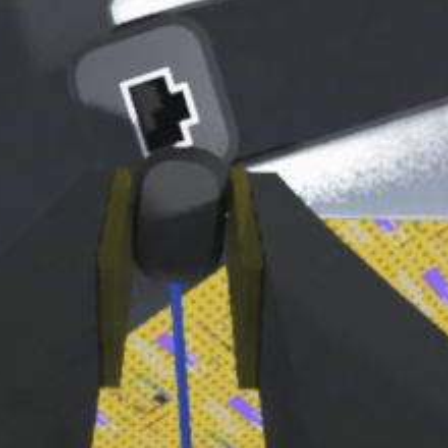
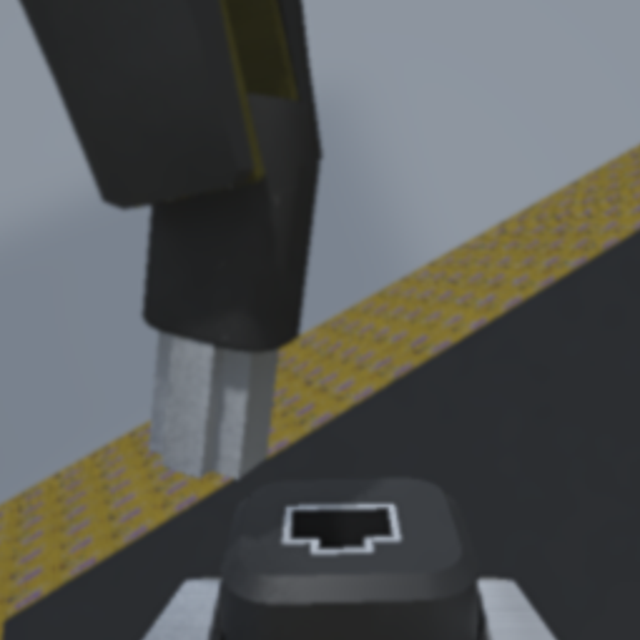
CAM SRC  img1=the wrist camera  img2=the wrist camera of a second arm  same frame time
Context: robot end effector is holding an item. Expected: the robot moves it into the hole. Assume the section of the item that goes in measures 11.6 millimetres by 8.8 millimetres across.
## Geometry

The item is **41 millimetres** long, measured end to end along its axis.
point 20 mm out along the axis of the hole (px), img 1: [151, 123]
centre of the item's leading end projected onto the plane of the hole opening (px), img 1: [189, 196]
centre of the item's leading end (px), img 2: [208, 455]
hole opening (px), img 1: [156, 113]
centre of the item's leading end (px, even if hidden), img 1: [189, 205]
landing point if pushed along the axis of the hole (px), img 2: [211, 530]
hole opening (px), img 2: [341, 523]
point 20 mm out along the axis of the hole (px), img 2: [339, 361]
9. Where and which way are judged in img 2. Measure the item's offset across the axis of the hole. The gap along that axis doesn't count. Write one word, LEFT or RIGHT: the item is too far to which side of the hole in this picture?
LEFT
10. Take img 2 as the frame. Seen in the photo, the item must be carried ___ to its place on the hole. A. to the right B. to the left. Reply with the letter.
A
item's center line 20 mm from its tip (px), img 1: [184, 210]
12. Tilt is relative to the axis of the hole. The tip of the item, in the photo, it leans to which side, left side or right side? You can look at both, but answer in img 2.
left
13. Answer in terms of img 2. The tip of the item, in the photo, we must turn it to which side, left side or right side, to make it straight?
right
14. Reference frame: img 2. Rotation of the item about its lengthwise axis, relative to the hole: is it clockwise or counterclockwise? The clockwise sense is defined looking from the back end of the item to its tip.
clockwise
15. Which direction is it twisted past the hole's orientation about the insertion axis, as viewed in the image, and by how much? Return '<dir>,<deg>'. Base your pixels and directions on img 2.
clockwise,24
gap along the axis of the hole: 9.3 mm
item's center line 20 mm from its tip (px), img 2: [225, 286]
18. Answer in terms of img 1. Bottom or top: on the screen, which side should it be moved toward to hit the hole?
top
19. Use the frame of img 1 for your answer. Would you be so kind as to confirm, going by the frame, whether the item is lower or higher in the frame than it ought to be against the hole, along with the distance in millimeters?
Lower, 14.1 mm
